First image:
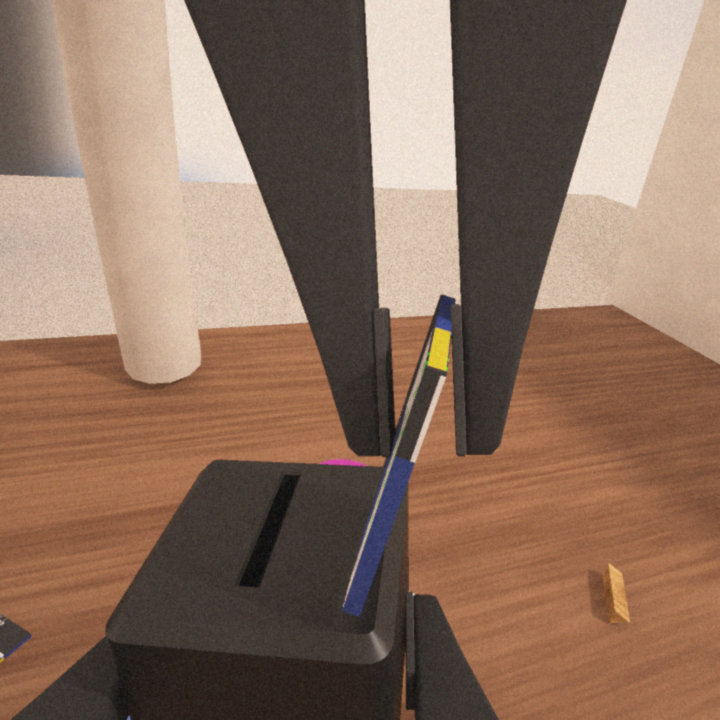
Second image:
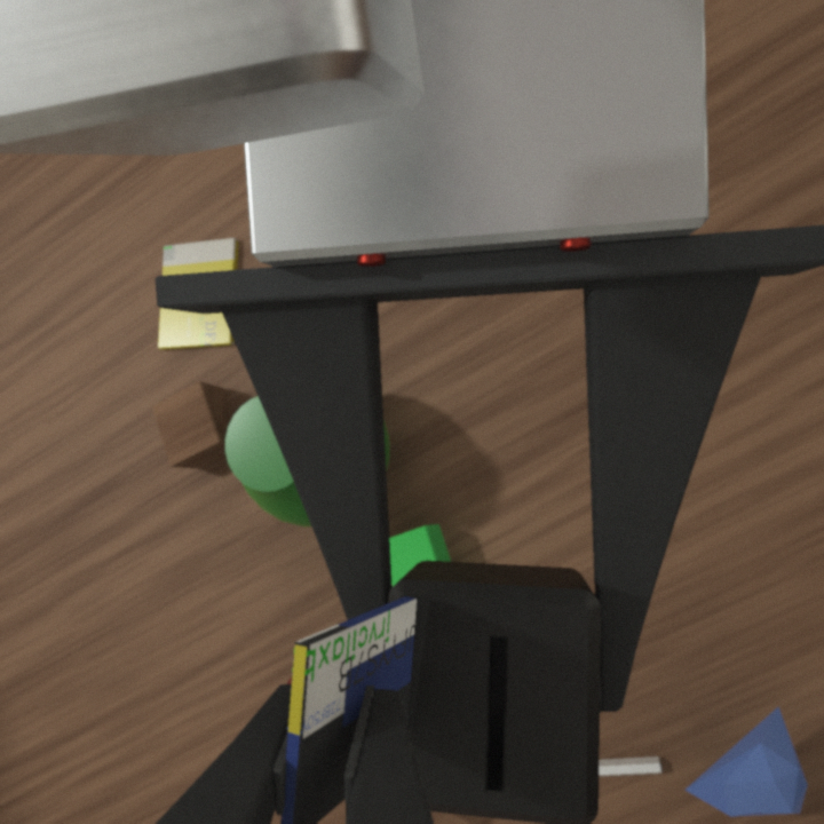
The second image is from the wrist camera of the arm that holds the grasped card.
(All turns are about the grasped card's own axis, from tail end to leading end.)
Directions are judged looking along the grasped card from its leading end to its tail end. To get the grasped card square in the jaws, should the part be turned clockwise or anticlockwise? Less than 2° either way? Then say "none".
clockwise
